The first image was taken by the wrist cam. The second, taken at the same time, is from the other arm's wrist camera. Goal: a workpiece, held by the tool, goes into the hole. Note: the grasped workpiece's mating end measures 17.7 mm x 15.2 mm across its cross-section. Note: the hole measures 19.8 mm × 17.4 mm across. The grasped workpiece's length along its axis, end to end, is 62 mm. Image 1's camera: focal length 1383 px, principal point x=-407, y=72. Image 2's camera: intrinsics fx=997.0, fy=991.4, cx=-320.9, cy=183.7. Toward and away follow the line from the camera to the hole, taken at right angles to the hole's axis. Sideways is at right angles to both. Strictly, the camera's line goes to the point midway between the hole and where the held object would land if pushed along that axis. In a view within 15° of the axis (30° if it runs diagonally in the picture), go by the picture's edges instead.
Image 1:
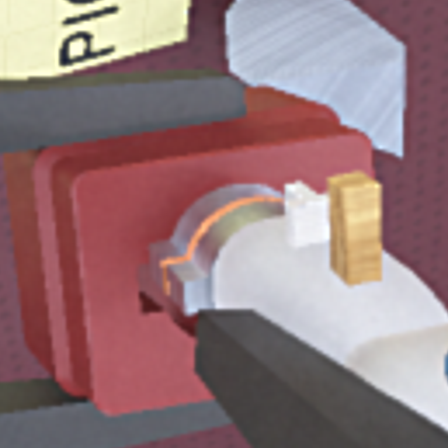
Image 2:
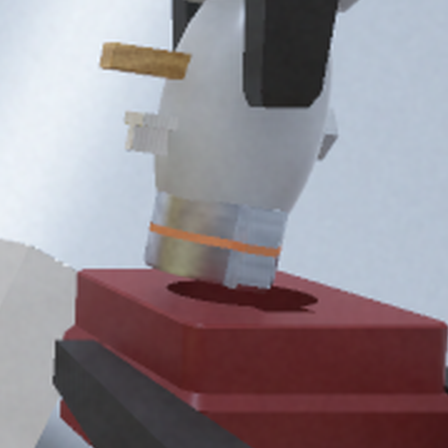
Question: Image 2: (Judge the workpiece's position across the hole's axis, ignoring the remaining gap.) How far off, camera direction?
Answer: 2.9 mm too close to the camera.
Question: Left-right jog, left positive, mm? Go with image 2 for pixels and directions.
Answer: -4.0 mm
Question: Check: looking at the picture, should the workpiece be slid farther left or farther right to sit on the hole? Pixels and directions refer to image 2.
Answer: Farther right
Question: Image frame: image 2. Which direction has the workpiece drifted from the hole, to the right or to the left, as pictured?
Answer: It has drifted to the left.
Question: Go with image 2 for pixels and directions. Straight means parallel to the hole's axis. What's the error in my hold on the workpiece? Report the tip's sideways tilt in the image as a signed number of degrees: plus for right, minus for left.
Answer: -8°
